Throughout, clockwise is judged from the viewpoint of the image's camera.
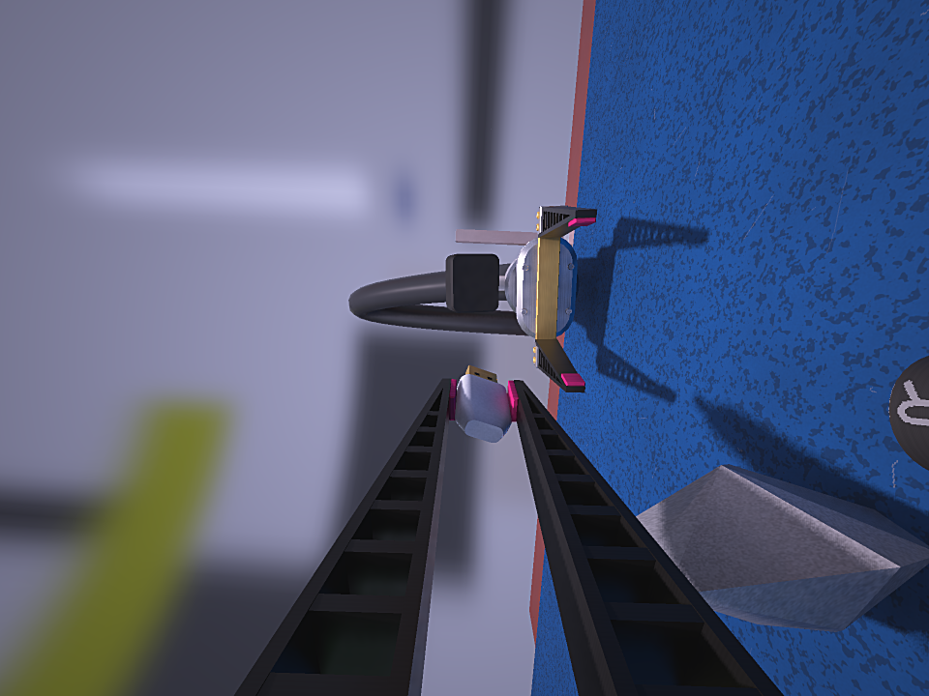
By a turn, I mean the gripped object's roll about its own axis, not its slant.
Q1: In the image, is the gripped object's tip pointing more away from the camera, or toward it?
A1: away
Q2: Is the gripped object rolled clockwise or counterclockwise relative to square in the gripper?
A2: clockwise
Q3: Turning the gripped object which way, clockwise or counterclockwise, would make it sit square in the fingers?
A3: counterclockwise
